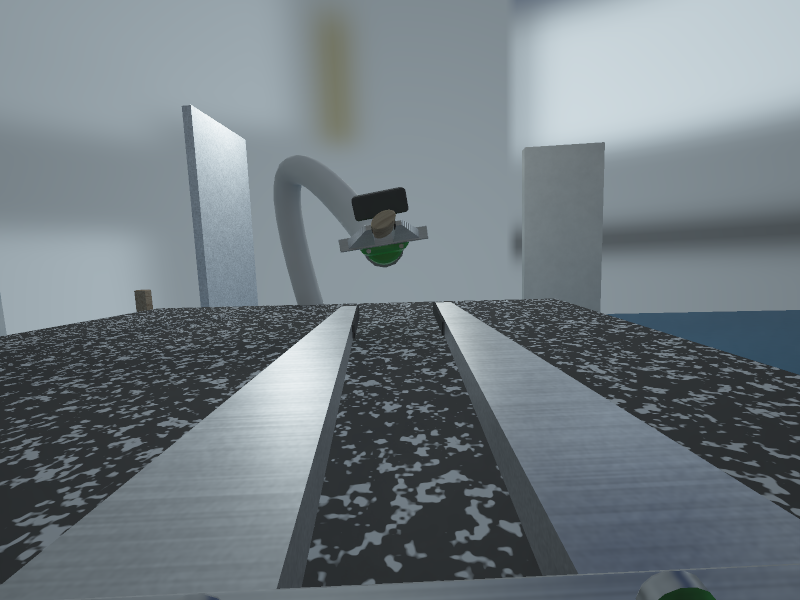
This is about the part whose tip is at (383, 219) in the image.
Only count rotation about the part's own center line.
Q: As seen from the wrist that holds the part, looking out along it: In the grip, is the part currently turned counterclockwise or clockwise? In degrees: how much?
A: clockwise, 23°
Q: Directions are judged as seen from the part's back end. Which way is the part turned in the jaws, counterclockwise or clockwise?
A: clockwise
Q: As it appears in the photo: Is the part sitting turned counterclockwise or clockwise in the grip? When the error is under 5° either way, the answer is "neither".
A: counterclockwise
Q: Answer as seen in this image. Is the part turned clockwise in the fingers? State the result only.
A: no
